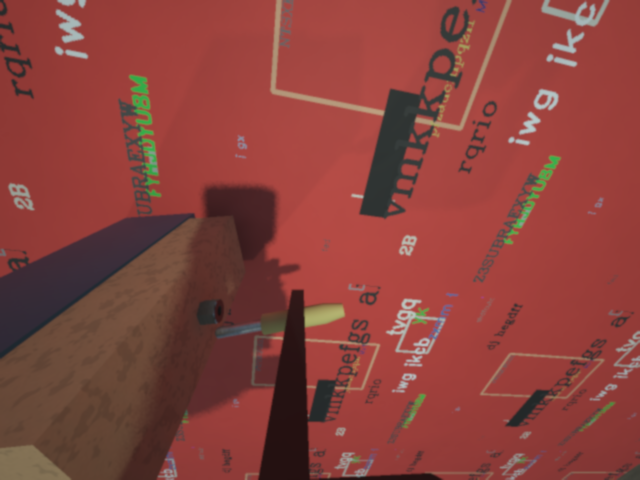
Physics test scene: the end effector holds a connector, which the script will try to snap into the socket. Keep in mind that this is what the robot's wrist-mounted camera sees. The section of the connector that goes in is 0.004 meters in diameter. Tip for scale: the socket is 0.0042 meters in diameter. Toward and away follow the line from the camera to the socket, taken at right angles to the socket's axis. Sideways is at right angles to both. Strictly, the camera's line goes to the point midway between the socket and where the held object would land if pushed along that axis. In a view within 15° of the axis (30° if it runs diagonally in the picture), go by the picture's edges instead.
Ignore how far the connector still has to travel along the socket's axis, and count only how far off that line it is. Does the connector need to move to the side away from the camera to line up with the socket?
Yes

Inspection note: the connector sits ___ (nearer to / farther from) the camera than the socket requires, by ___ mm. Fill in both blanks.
Nearer to, 8.5 mm

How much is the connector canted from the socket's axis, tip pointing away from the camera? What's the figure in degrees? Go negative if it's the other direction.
5

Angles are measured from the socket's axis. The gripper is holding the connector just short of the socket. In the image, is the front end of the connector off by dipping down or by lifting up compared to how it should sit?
down

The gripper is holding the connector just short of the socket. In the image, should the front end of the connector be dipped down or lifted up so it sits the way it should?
up

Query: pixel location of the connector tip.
(216, 332)

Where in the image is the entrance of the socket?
(219, 310)

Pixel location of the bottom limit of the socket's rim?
(219, 316)

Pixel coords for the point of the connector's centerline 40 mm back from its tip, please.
(321, 313)

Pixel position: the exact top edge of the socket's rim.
(219, 305)

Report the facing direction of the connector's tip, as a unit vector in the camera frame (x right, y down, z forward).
[-0.98, 0.19, 0.01]

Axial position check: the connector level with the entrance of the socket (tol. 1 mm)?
no

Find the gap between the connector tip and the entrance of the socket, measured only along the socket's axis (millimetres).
3.2 mm

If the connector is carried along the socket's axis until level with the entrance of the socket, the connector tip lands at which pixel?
(208, 333)

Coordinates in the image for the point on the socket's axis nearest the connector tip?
(227, 310)
